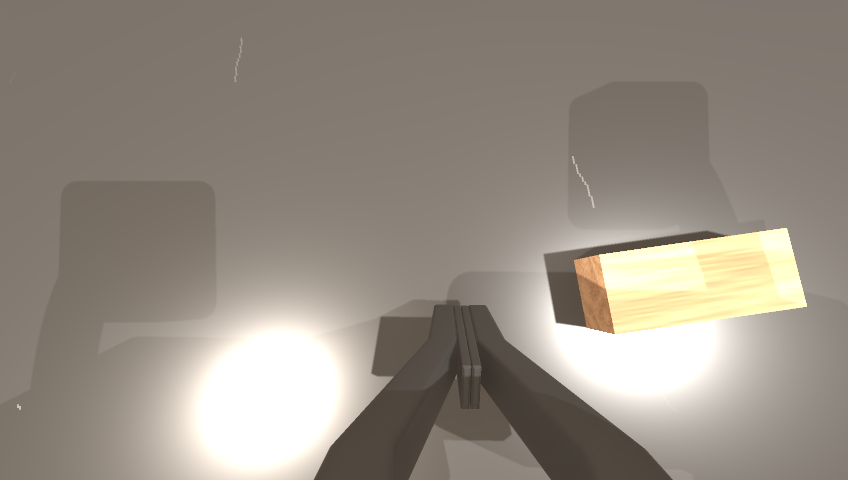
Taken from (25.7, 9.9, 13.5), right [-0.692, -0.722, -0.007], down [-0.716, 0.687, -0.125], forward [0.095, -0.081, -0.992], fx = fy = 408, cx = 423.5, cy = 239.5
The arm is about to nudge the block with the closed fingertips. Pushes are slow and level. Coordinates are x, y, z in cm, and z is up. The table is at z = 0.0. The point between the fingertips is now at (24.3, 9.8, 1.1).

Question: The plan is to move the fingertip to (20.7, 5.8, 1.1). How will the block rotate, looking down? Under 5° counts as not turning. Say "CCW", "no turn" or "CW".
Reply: CCW
